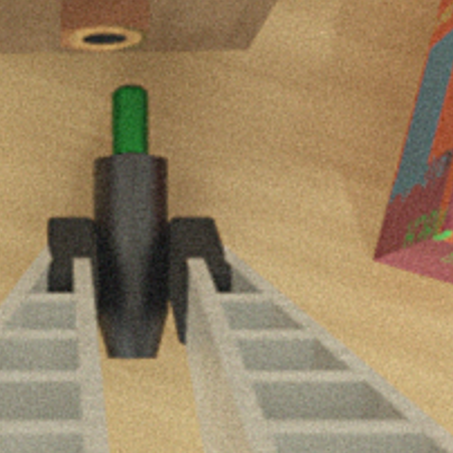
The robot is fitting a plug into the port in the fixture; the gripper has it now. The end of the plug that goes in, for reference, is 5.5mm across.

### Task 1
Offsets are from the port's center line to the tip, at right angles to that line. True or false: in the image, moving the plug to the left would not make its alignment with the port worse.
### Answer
True

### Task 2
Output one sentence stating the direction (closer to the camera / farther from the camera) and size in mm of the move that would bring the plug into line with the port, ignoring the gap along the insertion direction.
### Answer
Move it 19.0 mm closer to the camera.

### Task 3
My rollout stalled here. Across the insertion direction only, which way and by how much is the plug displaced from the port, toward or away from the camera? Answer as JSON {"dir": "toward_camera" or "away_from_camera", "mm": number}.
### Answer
{"dir": "away_from_camera", "mm": 19.0}
